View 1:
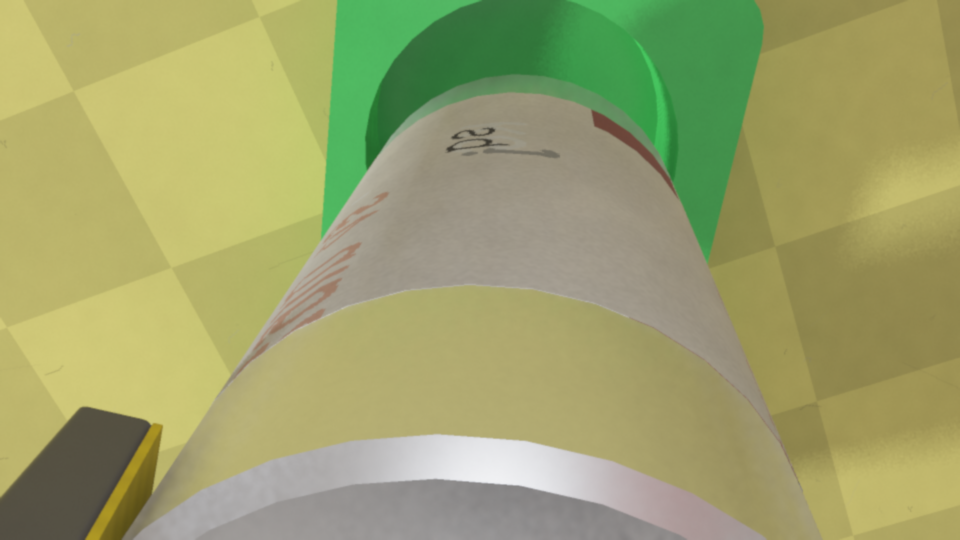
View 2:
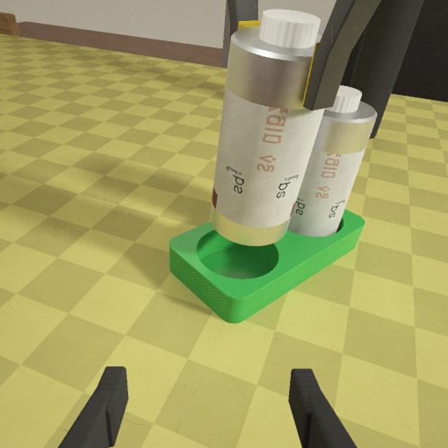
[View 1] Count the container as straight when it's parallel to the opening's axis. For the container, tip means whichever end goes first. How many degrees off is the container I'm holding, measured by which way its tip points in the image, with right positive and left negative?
4°
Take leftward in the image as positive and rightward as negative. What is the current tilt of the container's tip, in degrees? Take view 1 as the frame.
-4°
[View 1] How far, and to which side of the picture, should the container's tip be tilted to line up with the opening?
4° to the left
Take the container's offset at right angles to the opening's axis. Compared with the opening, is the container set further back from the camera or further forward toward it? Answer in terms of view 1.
Further back
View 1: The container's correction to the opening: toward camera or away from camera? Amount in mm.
Toward camera, 7.3 mm.
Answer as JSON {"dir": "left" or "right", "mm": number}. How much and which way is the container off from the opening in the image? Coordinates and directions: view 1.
{"dir": "left", "mm": 2.6}
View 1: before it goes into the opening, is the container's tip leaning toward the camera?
no
